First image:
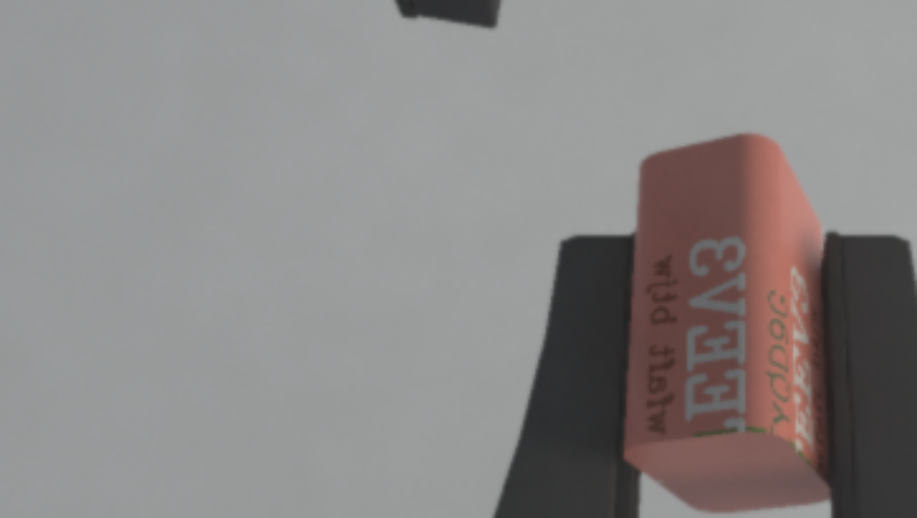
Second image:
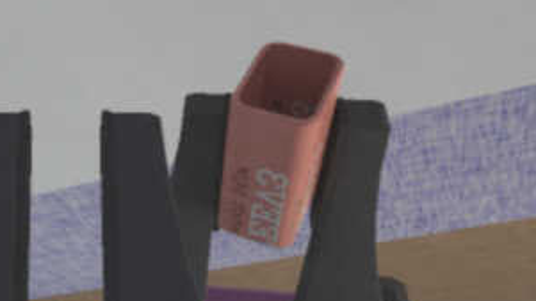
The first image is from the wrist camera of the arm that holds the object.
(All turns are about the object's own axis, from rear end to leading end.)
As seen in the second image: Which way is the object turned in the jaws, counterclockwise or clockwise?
clockwise
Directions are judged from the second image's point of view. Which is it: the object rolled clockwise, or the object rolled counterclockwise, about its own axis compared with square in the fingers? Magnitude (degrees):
20° clockwise
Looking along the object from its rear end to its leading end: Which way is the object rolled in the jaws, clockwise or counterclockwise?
counterclockwise
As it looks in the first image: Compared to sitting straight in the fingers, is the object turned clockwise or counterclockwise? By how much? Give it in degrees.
20° counterclockwise
